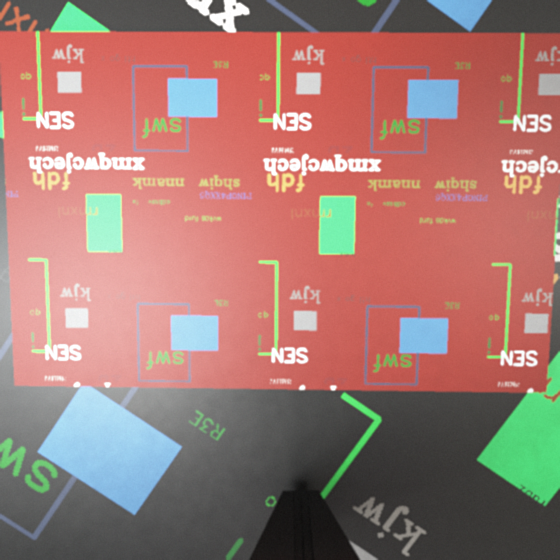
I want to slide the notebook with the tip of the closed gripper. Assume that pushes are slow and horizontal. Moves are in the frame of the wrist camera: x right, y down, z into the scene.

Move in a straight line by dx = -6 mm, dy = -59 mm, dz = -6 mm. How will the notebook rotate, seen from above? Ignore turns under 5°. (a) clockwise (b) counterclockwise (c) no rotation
c

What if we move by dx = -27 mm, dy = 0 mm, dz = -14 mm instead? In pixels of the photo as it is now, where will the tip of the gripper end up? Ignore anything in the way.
(188, 539)

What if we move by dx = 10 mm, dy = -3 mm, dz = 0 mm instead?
(338, 503)
